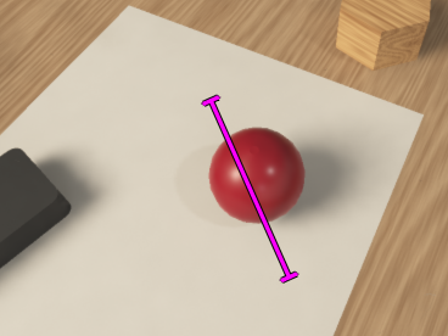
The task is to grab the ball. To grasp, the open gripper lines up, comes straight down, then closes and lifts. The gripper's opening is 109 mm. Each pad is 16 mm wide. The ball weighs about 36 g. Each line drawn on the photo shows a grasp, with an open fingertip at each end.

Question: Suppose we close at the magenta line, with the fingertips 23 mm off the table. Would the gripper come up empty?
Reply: No
